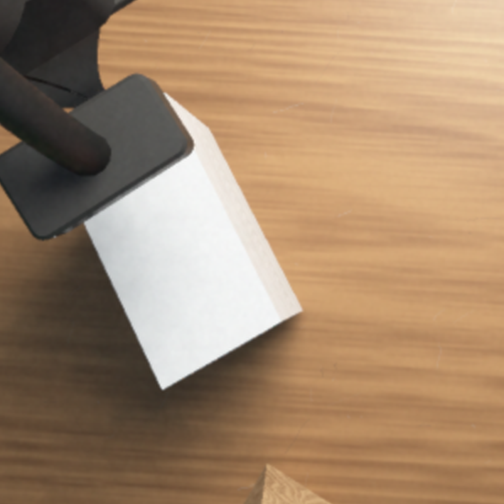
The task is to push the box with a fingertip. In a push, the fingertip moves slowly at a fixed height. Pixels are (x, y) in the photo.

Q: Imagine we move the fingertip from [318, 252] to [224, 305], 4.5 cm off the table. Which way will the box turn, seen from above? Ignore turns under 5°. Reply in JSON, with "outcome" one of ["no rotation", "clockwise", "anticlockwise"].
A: {"outcome": "clockwise"}

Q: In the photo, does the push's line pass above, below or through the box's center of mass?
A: Below it

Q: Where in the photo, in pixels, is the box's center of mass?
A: [189, 239]

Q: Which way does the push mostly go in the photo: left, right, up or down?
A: left
